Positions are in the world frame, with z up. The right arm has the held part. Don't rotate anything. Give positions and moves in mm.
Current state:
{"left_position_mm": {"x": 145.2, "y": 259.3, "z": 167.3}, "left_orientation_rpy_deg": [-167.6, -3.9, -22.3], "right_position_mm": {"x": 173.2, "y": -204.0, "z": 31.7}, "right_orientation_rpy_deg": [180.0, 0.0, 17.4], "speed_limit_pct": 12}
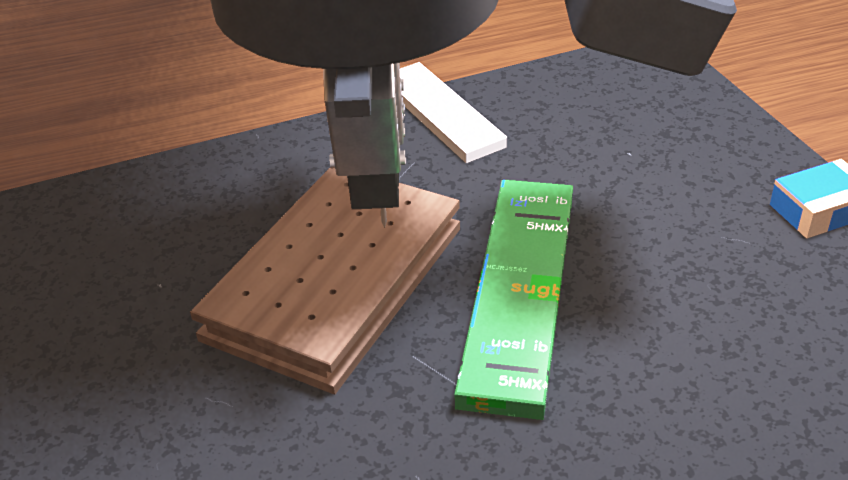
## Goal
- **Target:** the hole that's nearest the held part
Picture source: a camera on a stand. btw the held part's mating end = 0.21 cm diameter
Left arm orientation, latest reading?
[-167.6, -3.9, -22.3]

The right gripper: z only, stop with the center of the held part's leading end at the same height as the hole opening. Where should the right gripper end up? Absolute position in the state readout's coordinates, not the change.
{"x": 173.2, "y": -204.0, "z": 31.5}

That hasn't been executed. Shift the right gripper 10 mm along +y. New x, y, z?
{"x": 173.2, "y": -194.0, "z": 31.7}
